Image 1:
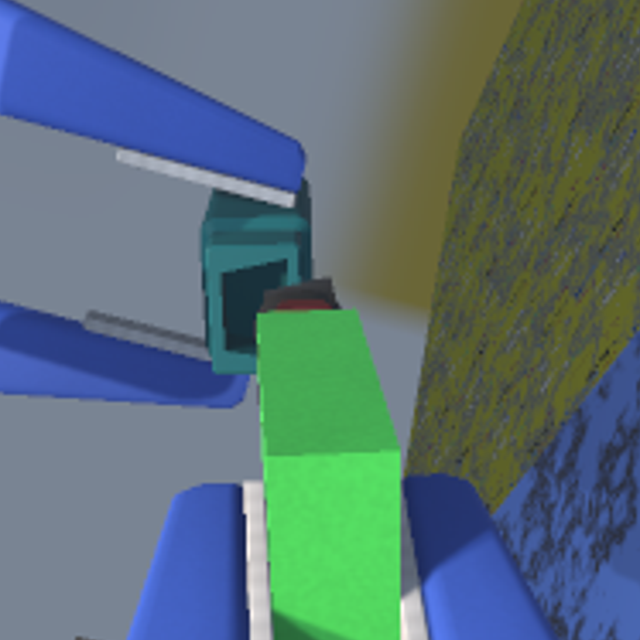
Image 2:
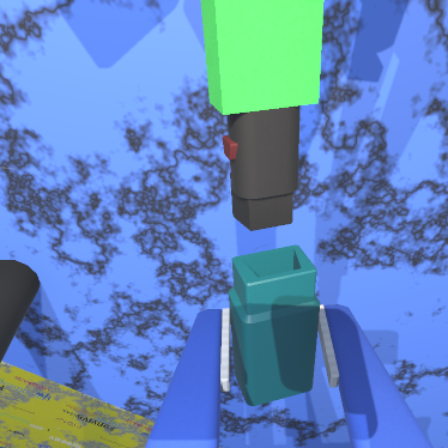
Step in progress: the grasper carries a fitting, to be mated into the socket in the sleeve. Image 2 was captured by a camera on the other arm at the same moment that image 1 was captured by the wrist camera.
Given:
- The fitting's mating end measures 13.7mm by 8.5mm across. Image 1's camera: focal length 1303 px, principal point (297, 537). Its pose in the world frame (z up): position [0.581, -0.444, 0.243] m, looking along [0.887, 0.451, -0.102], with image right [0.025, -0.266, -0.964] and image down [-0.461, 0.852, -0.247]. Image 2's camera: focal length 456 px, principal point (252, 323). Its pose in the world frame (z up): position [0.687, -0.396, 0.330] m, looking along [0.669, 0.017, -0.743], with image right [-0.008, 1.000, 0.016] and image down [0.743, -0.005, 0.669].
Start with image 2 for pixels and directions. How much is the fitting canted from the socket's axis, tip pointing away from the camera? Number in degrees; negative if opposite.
-2.8

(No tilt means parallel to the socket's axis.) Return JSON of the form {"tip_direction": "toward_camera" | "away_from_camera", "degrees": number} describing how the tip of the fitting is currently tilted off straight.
{"tip_direction": "toward_camera", "degrees": 2.8}

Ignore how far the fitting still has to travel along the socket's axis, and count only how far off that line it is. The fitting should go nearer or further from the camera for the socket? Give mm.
Nearer, 5.4 mm.

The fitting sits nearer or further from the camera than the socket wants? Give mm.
Further, 5.4 mm.
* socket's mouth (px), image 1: (255, 311)
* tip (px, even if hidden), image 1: (297, 328)
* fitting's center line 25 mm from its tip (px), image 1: (308, 394)
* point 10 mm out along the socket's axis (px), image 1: (253, 333)
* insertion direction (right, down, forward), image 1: [0.00, -0.44, 0.90]
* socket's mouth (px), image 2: (273, 263)
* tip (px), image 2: (265, 220)
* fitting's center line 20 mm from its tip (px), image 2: (263, 133)
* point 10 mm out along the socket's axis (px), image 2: (273, 226)
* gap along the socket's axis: 8.6 mm
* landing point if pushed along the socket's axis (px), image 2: (265, 251)
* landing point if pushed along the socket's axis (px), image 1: (297, 310)
